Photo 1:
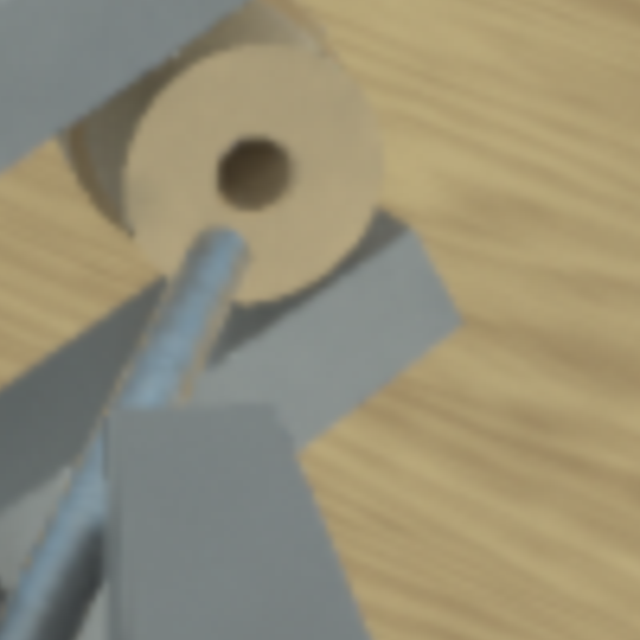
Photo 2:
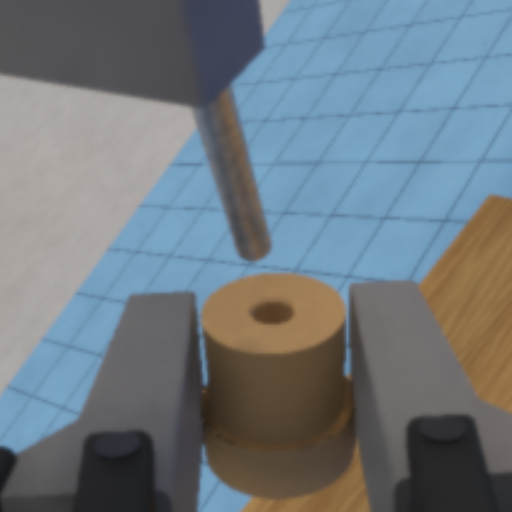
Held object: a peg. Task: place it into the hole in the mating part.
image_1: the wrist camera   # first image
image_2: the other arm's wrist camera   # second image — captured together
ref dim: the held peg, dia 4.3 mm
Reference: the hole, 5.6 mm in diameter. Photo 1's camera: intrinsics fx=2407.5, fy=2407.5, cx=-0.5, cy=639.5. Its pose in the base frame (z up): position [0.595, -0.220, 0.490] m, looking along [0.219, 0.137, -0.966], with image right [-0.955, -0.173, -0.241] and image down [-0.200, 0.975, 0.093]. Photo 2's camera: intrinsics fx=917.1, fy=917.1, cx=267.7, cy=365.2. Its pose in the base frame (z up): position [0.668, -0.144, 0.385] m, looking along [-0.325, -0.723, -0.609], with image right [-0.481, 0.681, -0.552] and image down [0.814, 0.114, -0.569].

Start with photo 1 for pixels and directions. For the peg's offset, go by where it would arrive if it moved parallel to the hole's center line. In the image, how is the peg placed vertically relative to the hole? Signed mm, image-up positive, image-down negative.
-1 mm
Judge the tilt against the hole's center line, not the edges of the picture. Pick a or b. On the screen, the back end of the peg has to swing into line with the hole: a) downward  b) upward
b
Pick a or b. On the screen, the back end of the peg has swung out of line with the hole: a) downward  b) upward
a
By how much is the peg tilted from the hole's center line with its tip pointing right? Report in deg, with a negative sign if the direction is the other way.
25
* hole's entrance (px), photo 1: (255, 176)
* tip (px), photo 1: (221, 253)
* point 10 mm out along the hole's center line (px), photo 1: (291, 221)
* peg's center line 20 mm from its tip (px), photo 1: (151, 394)
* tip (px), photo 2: (254, 248)
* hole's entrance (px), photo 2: (273, 310)
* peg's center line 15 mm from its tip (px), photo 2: (231, 167)
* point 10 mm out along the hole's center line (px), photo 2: (269, 244)
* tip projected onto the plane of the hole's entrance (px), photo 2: (259, 334)
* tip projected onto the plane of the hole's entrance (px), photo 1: (180, 194)
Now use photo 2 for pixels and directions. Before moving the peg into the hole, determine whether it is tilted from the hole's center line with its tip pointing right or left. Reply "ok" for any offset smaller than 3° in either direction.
right
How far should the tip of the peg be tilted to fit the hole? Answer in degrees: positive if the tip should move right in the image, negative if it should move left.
-7°
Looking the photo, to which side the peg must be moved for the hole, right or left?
Right
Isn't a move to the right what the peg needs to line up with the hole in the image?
Yes
